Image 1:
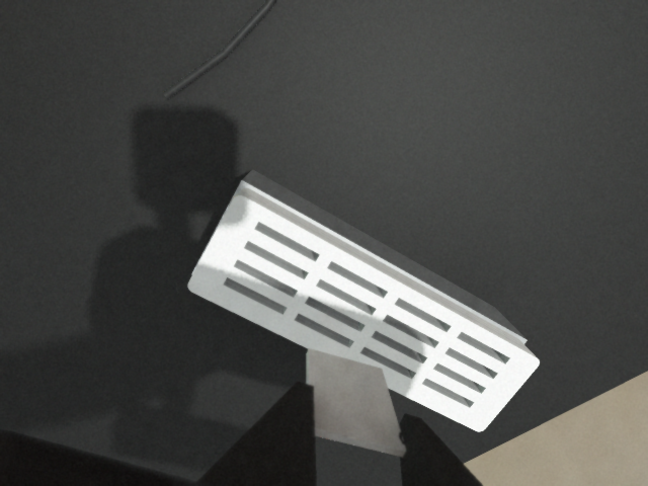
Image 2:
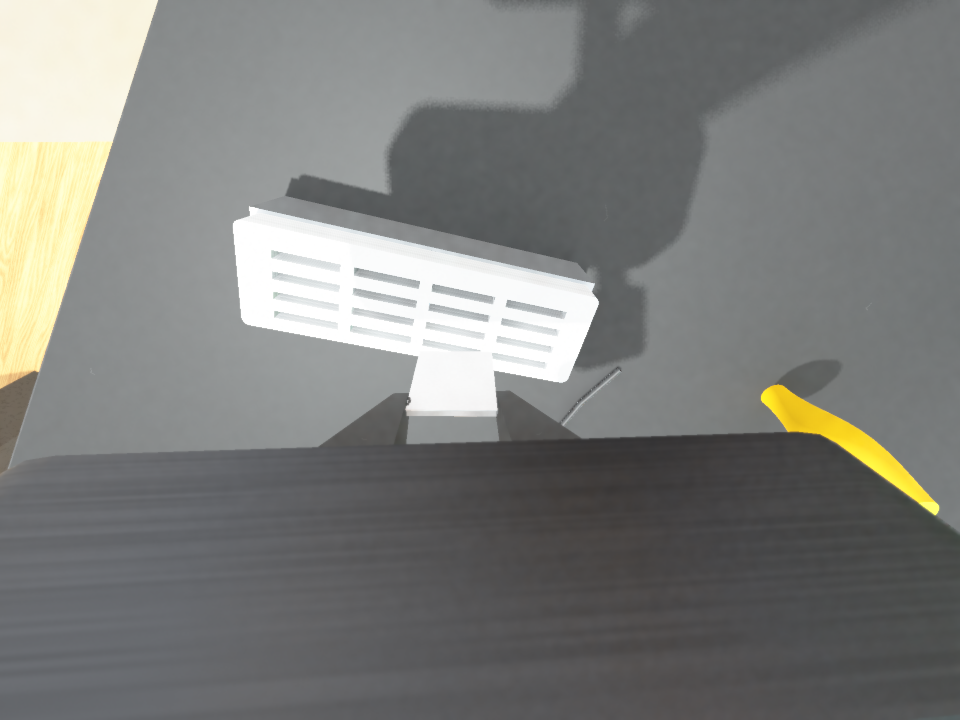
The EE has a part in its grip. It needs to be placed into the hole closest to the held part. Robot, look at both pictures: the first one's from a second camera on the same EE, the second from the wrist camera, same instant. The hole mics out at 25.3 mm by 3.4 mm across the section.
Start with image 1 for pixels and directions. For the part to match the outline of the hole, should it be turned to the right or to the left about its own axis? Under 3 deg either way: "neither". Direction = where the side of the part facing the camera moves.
right
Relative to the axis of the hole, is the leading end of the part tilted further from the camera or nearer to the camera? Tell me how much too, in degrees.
0 deg
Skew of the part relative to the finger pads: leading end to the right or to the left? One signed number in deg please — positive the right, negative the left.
-3
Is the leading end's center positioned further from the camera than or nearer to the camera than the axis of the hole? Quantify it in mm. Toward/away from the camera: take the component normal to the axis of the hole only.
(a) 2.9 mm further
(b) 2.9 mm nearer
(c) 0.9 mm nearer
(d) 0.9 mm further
c
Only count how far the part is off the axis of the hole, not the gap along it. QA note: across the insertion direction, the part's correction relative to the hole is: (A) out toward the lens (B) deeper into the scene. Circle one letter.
B
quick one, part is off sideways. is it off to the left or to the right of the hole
to the right
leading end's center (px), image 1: (344, 360)
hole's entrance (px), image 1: (335, 314)
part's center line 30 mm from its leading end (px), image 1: (355, 436)
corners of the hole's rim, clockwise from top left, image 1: (309, 296), (365, 325), (360, 332), (304, 303)
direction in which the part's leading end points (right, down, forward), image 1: [-0.04, -0.29, 0.95]
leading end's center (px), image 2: (455, 353)
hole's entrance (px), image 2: (459, 313)
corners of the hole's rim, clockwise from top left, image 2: (429, 303), (490, 315), (488, 322), (427, 310)
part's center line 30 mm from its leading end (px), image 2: (451, 408)
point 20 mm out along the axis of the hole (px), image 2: (457, 335)
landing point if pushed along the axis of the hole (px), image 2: (458, 315)
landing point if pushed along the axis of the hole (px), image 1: (337, 312)
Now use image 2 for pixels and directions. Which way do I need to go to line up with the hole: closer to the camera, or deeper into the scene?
Closer to the camera.
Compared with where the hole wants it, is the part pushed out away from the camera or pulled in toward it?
Pushed out
